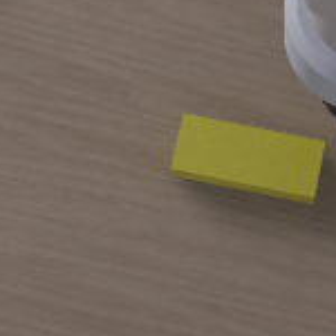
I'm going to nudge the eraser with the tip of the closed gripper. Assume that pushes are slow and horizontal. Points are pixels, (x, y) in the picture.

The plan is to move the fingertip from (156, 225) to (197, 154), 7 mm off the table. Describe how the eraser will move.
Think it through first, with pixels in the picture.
In the picture, it goes mostly up.
The center of mass is at (248, 158).
The push's line passes left of the center of mass.
Pushing up, left of the center of mass, turns it clockwise.
Answer: It slides, and turns clockwise by about 30° (seen from above).
